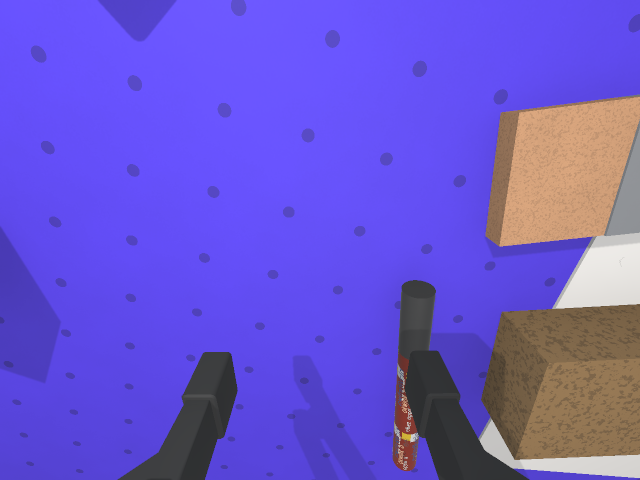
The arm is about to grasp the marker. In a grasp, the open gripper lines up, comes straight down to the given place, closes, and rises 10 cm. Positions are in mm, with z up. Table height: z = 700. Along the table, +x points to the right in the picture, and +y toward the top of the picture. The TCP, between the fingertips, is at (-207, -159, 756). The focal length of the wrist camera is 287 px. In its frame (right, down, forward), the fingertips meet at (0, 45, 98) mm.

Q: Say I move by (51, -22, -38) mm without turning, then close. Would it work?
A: No

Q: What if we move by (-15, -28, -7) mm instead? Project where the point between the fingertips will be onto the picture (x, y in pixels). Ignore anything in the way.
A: (284, 406)

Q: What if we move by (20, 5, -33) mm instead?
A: (365, 300)

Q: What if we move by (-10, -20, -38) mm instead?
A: (299, 337)

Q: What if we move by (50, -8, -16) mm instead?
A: (445, 352)
